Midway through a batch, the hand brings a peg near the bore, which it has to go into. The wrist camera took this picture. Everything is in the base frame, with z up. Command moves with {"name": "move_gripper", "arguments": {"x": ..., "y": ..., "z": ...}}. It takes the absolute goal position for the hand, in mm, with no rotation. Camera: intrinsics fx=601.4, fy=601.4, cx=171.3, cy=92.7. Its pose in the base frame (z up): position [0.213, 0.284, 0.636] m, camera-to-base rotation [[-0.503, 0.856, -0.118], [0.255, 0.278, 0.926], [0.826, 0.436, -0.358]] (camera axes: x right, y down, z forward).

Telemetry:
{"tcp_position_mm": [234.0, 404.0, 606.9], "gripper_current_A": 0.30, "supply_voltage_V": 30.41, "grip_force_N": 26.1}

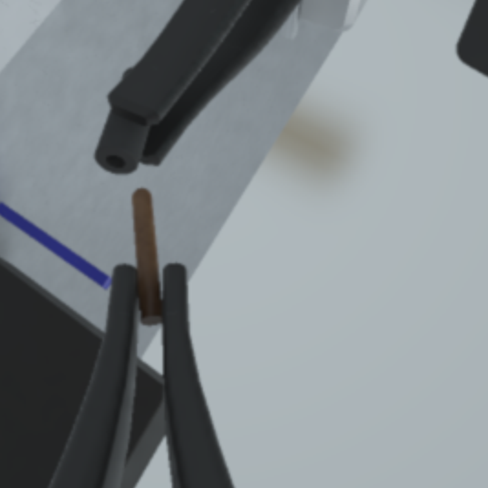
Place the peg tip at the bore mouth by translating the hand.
{"name": "move_gripper", "arguments": {"x": 231.9, "y": 411.9, "z": 595.0}}
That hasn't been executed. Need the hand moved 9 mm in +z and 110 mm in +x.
{"name": "move_gripper", "arguments": {"x": 344.0, "y": 404.0, "z": 615.9}}
